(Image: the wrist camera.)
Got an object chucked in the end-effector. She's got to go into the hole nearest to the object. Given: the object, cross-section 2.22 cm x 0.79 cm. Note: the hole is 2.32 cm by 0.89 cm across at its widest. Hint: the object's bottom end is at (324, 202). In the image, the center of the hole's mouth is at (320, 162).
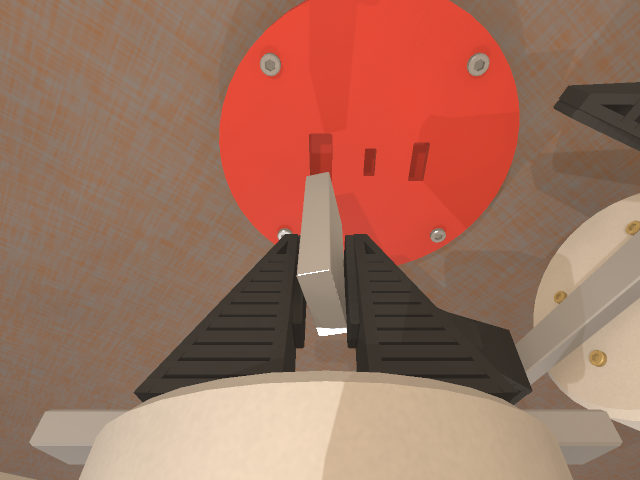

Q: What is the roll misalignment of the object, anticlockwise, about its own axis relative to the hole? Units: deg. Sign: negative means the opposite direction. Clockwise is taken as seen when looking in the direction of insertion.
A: +13
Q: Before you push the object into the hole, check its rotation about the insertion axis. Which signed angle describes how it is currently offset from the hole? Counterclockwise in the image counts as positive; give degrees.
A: +13°
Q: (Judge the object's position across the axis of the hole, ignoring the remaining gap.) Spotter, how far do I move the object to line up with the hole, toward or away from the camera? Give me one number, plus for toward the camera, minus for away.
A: +4.4 mm
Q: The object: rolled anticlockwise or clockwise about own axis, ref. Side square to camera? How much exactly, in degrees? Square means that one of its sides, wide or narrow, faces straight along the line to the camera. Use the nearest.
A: Anticlockwise, 13°
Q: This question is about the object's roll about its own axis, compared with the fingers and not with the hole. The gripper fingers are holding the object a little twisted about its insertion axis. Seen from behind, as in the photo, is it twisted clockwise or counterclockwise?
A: Counterclockwise
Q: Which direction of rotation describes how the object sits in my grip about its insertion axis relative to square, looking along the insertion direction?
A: Counterclockwise
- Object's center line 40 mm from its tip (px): (324, 283)
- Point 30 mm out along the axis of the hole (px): (319, 202)
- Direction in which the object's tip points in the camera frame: [0.00, -0.60, 0.80]
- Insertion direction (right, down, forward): [0.00, -0.60, 0.80]
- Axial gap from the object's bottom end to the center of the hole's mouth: 22.4 mm
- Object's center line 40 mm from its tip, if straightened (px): (324, 283)
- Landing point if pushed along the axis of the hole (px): (324, 172)
